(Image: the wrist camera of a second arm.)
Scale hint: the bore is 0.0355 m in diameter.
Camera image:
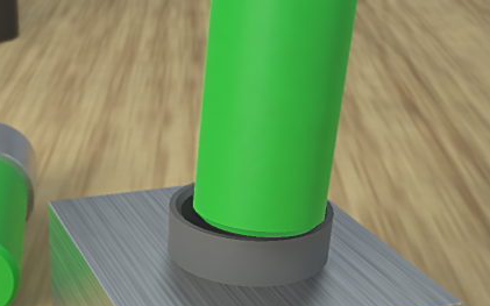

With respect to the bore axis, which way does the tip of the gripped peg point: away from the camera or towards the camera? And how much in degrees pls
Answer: Towards, 5°

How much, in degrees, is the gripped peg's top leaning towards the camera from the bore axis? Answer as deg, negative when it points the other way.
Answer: -5

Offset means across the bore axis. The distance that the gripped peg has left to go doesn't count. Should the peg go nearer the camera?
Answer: No

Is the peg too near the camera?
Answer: Yes

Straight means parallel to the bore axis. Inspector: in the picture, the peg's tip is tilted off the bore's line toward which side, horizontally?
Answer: Left

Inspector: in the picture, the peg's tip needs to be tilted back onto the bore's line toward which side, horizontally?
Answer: Right
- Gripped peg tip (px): [257, 217]
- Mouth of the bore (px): [250, 206]
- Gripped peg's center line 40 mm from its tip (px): [278, 46]
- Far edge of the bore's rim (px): [253, 180]
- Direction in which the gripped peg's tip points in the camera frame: [-0.05, 0.89, 0.45]
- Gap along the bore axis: 2.4 mm
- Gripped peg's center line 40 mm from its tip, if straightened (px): [272, 49]
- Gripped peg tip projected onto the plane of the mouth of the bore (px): [256, 226]
